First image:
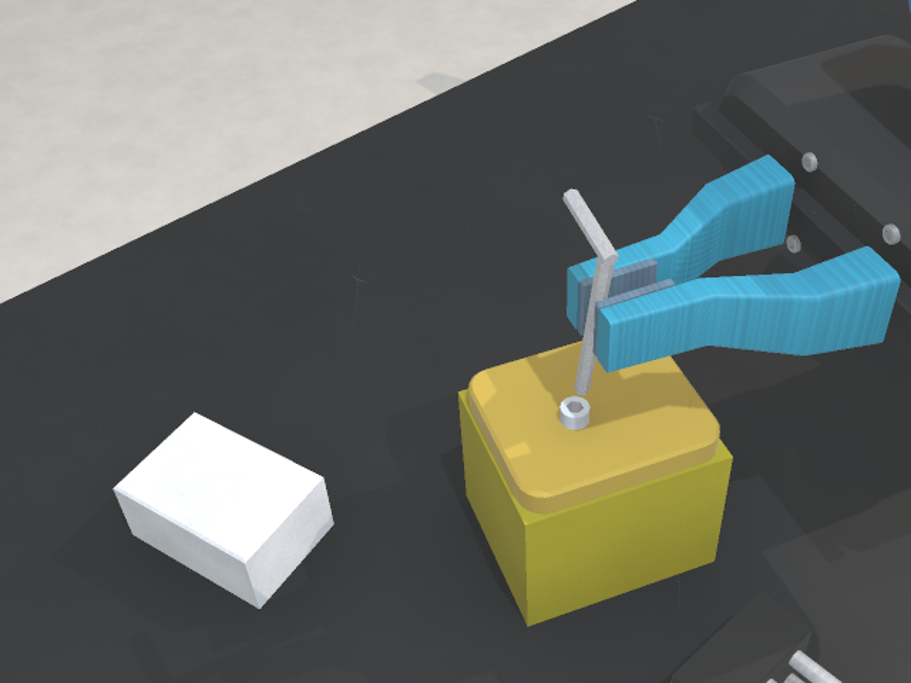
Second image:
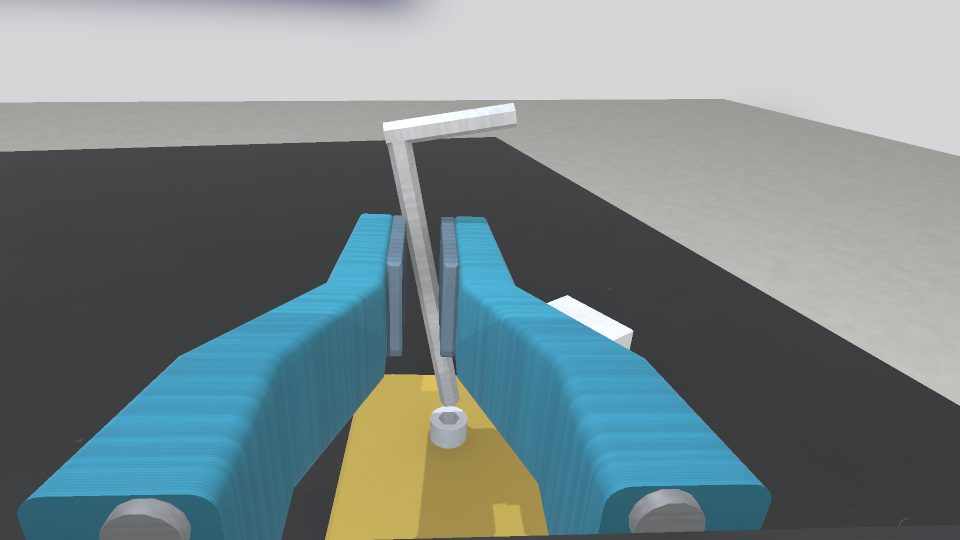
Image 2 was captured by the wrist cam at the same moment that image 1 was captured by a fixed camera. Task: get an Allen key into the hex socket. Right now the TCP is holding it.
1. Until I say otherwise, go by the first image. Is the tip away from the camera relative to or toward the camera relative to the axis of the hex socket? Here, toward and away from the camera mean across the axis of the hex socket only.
Away

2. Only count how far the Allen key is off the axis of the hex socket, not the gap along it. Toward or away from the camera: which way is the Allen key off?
Away from the camera

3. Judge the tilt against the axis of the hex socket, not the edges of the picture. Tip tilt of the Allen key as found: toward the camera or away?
As found, the tip is tilted 10° away from the camera.

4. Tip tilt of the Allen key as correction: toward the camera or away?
As correction, the tip should be tilted 10° toward the camera.

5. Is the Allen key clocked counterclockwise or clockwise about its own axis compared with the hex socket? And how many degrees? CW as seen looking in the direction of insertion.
Counterclockwise, 2°

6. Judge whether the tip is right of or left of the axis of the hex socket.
Right

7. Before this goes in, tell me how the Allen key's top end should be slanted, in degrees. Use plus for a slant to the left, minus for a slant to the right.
+5°
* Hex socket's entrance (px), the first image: [575, 407]
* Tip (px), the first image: [581, 389]
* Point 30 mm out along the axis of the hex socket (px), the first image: [576, 327]
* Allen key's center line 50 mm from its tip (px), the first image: [603, 273]
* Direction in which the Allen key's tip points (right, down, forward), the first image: [-0.01, 0.58, 0.81]
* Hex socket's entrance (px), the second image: [448, 417]
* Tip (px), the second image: [450, 401]
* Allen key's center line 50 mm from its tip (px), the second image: [405, 173]
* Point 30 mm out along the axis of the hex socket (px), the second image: [454, 297]
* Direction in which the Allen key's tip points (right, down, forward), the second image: [0.13, 0.89, 0.44]
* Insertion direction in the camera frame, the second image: [-0.06, 0.90, 0.43]
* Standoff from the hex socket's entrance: 6.0 mm
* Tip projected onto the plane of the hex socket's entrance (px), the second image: [449, 423]
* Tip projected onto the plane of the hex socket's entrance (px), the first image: [581, 404]

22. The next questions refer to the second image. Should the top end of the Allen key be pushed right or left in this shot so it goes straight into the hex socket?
Right.

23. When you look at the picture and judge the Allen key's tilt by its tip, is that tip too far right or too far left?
The tip is too far right.
